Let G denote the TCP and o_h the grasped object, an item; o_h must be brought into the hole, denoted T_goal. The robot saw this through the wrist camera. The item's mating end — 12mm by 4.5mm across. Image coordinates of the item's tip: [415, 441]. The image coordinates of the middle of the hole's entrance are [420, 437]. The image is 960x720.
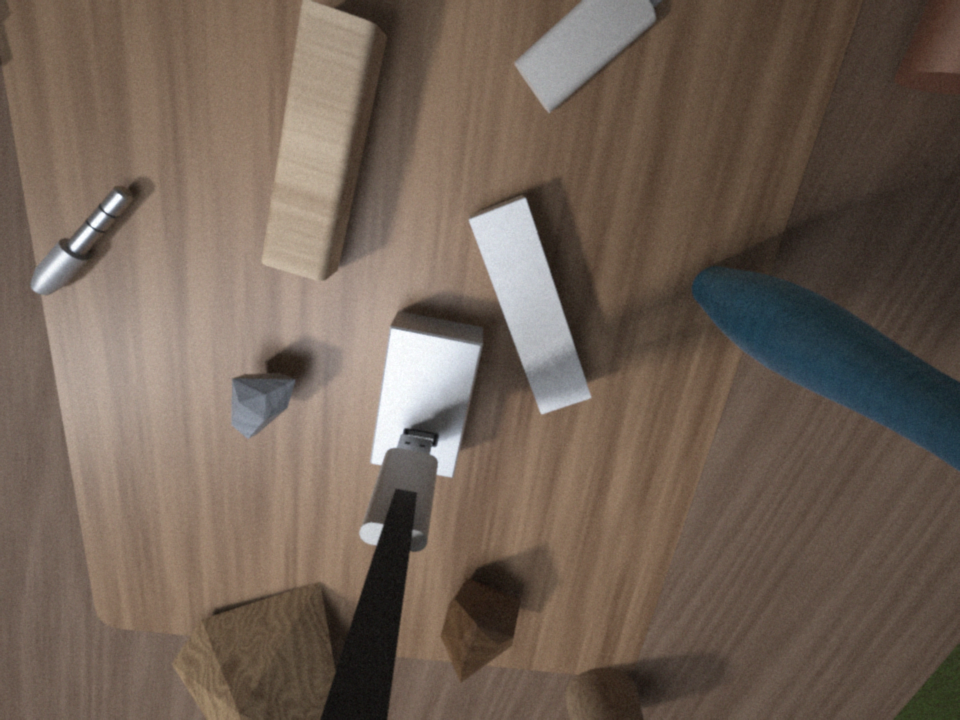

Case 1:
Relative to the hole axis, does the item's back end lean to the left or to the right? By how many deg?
0 degrees

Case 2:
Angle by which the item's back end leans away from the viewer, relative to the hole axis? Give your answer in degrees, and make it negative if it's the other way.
-1

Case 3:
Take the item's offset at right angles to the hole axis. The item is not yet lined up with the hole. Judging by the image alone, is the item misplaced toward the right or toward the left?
Toward the left
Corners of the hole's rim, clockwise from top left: [405, 429], [437, 435], [435, 445], [403, 440]
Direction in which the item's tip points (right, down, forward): [0.00, -0.35, 0.94]
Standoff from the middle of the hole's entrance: 3.5 mm
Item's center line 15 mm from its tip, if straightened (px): [410, 464]
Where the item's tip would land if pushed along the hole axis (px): [416, 437]
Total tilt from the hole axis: 1 degree
